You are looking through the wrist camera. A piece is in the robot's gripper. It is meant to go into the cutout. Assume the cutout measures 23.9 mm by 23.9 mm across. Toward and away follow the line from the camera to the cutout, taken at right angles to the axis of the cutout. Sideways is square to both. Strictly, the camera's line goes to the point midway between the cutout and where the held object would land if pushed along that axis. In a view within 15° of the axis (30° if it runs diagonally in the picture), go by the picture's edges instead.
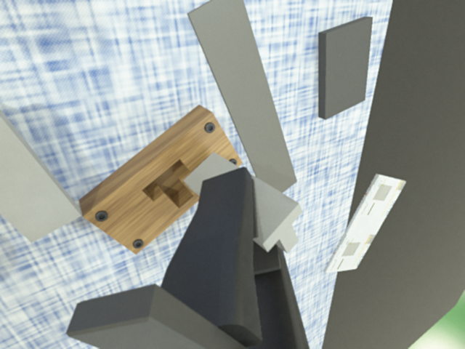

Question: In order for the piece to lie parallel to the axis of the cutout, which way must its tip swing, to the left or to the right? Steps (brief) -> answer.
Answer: Tip at [207, 178]
50 mm back along its center line: [277, 228]
If it were straight, that would be at [264, 233]
The difference has a component of 14.4 px to the right
At about 2.48 px/mm, that's 14.4 / 2.48 = 5.8 mm
Its rear end leans asin(5.8 / 50) = 7° that way, so its tip points to the left
=> Right
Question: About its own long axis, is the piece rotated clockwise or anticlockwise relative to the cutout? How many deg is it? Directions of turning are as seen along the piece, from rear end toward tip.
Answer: Clockwise, 1°
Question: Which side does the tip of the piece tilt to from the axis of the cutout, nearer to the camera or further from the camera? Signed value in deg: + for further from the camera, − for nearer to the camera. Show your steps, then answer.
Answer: If it were straight, the piece would be seen about 39° from end-on
It's seen about 45° from end-on
Its rear end leans 45 - 39 = 6° further from the camera, so its tip points nearer to the camera
=> -6
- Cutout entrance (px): [174, 189]
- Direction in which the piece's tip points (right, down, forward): [-0.63, -0.40, 0.66]
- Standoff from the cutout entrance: 4.9 mm
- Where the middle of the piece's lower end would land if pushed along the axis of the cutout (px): [203, 174]
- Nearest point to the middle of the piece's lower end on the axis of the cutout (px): [177, 193]
